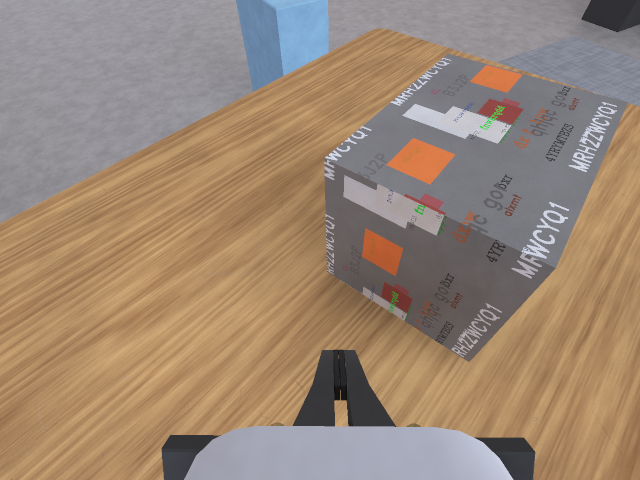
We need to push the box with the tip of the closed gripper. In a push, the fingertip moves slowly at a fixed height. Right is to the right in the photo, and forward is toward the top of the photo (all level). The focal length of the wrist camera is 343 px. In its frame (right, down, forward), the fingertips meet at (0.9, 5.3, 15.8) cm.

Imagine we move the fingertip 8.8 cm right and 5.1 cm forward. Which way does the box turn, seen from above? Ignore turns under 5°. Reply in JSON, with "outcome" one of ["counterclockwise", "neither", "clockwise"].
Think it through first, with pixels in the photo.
The push goes from (338, 355) to (495, 261).
In the photo, it goes mostly right.
The center of mass is at (457, 197). Projected to the push's height, it's at (456, 201).
The push's line passes below the center of mass.
Pushing right, below the center of mass, turns it counterclockwise.
Answer: {"outcome": "counterclockwise"}
